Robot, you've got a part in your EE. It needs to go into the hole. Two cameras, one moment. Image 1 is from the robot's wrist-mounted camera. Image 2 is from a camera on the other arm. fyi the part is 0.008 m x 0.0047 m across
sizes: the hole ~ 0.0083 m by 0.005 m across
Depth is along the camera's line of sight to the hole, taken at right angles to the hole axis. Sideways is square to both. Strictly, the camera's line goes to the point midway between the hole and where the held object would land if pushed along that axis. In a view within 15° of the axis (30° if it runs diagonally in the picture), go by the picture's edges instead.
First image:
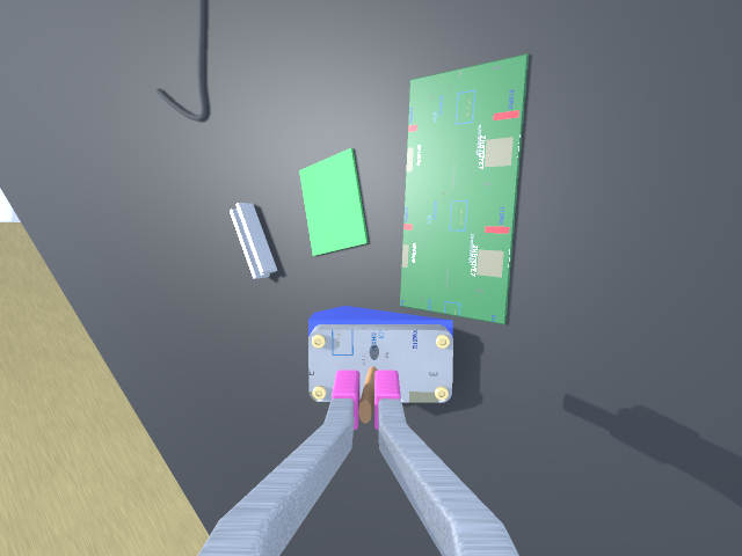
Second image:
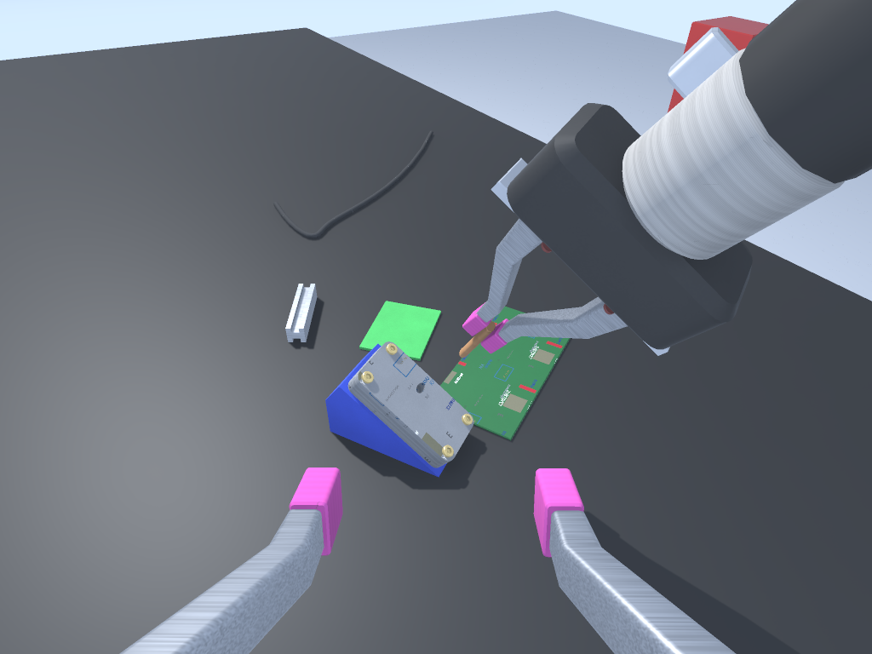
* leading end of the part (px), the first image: [373, 375]
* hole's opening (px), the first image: [374, 352]
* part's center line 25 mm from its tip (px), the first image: [366, 406]
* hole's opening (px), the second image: [420, 387]
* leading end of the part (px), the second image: [463, 352]
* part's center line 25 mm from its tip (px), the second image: [487, 330]
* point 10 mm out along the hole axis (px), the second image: [429, 381]
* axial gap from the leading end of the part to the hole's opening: 42.6 mm
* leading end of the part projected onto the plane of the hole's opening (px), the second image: [423, 383]
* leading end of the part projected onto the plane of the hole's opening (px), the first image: [374, 345]
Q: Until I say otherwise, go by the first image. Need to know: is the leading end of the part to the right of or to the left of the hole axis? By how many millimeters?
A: left, 0.2 mm
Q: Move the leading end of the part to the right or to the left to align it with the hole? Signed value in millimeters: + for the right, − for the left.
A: 0.2
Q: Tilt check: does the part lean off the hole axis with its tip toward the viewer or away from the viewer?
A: toward
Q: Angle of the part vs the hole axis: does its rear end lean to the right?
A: no
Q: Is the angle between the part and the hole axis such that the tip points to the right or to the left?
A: right
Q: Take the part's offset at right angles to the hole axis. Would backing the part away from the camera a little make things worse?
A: No
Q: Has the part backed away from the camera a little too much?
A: No
